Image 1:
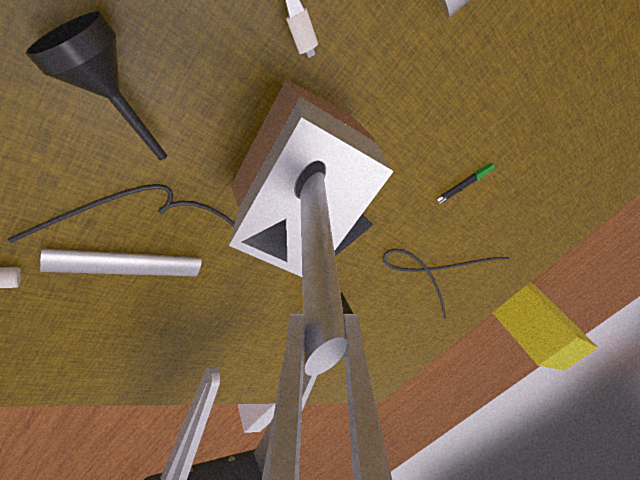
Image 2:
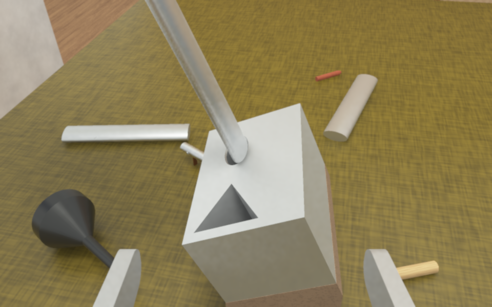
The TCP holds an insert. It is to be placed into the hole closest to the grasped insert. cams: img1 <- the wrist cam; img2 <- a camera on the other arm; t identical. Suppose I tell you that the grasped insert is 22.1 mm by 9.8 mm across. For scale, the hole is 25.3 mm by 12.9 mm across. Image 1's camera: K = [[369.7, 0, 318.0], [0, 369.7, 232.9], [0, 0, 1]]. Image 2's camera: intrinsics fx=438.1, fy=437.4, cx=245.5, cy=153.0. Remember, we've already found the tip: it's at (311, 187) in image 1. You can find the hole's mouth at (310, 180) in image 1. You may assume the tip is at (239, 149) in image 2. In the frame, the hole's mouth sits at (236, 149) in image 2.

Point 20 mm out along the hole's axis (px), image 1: (311, 196)
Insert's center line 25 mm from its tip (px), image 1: (313, 211)
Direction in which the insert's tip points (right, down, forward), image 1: [-0.05, -0.59, 0.81]
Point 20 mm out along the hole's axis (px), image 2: (221, 122)
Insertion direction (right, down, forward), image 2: [0.39, 0.74, 0.55]
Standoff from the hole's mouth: 1.7 mm
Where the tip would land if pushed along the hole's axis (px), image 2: (240, 151)
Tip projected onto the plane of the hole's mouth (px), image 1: (311, 186)

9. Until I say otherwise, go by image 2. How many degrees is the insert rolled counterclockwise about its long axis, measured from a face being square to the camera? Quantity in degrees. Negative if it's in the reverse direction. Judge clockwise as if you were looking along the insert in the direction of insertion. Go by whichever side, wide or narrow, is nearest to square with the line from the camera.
-20

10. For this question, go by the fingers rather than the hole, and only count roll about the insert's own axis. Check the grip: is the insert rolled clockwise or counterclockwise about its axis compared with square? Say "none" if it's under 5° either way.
Clockwise

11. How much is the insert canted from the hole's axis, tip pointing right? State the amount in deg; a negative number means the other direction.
0

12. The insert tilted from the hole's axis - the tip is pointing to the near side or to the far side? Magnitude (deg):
Far side, 4°

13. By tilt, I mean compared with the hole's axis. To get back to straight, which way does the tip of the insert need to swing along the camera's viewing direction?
Toward the camera

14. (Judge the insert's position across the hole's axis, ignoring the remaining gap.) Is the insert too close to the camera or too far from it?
Too close

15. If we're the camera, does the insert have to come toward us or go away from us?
away from us
